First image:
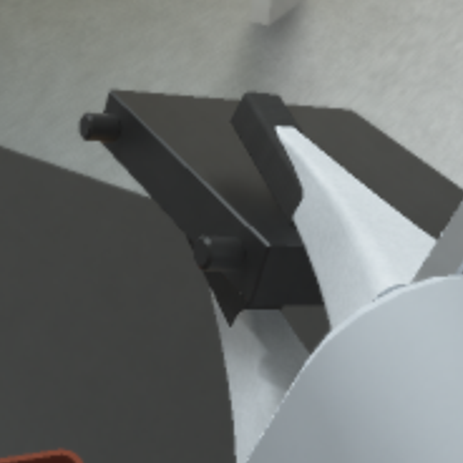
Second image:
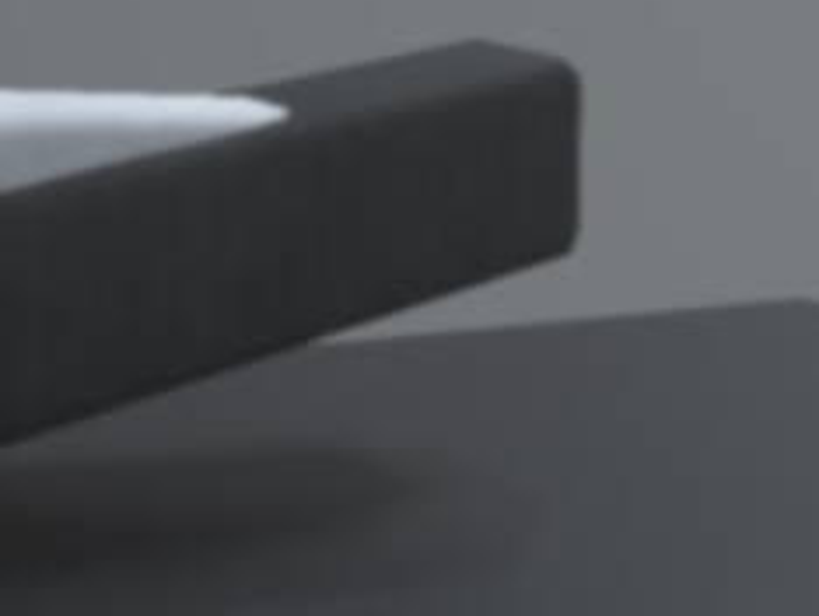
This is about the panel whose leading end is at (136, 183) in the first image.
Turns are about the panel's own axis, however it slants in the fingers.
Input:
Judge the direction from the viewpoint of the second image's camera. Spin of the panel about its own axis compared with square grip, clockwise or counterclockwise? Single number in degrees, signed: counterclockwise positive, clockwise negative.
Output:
-15
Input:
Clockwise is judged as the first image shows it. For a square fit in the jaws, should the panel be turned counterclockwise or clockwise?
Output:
Clockwise
